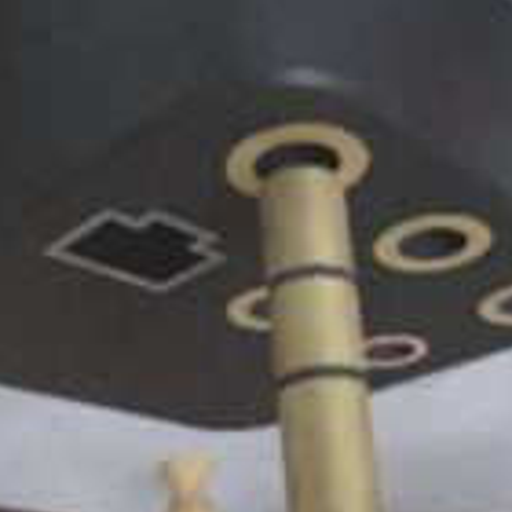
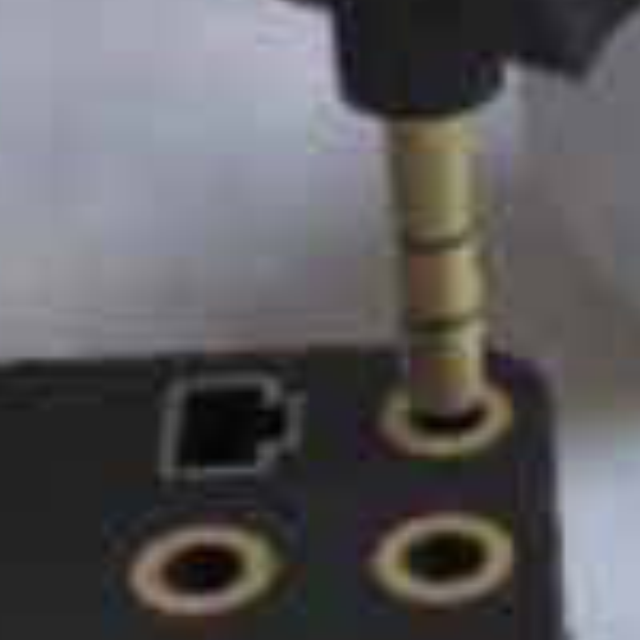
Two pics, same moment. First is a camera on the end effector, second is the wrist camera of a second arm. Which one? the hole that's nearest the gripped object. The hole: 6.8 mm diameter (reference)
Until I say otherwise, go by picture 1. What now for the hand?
It's lined up and straight, so push it straight in.
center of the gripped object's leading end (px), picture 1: [299, 179]
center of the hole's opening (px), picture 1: [297, 164]
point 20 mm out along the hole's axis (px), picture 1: [323, 408]
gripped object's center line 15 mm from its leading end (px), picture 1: [319, 360]
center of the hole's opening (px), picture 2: [445, 416]
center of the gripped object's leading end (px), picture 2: [445, 400]
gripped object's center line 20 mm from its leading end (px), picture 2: [429, 193]
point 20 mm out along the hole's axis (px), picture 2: [429, 210]
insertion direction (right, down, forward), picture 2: [-0.01, 0.80, 0.60]
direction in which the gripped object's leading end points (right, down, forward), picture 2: [-0.01, 0.80, 0.60]
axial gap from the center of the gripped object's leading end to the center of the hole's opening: 1 mm
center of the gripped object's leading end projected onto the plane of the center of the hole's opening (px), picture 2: [446, 415]
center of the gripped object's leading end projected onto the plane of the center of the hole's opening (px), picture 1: [297, 163]
